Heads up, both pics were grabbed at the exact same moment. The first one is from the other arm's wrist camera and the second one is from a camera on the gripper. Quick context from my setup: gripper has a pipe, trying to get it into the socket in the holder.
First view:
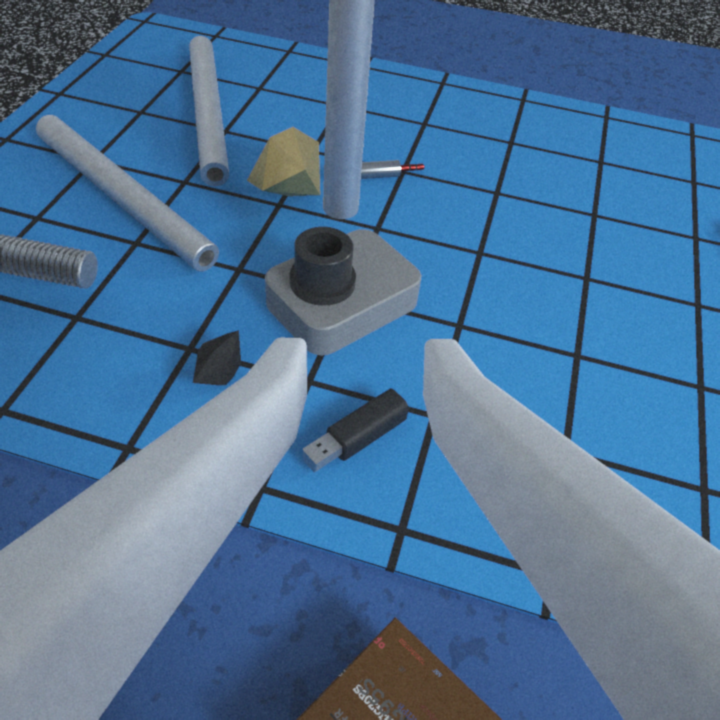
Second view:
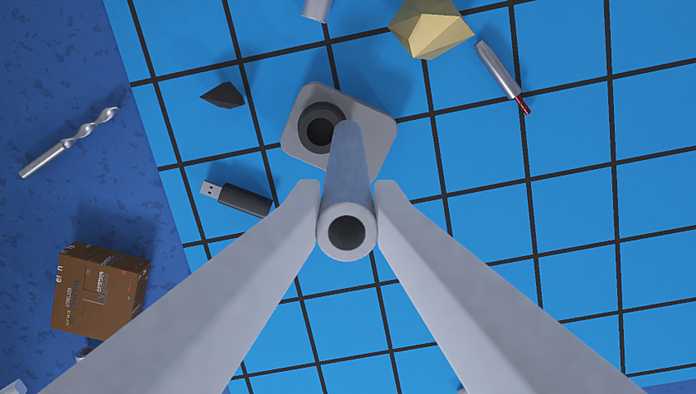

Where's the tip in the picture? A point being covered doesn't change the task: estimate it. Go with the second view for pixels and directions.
(347, 133)
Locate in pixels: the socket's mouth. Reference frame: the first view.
(324, 244)
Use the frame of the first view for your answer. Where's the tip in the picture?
(340, 207)
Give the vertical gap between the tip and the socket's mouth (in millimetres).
9 mm
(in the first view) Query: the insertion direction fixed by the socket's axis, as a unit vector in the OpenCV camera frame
[-0.07, 0.65, 0.75]
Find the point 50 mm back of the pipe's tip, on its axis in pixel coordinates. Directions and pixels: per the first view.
(347, 91)
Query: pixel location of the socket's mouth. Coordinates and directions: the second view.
(320, 132)
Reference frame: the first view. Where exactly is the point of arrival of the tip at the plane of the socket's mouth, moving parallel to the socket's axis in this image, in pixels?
(339, 225)
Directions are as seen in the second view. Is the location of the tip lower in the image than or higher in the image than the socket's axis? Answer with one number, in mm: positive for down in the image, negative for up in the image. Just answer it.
-1
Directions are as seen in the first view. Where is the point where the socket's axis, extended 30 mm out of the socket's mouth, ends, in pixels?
(326, 181)
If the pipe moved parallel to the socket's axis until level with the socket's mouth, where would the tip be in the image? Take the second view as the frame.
(347, 131)
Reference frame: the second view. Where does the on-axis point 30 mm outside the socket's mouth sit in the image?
(317, 142)
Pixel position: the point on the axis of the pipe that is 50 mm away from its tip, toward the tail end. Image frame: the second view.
(347, 154)
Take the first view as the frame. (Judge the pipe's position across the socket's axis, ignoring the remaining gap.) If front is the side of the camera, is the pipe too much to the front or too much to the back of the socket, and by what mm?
Too much to the back, 13 mm.
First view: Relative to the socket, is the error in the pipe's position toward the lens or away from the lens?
Away from the lens
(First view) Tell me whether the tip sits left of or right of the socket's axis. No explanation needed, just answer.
Right
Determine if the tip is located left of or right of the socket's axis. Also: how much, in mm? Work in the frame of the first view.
Right, 6 mm
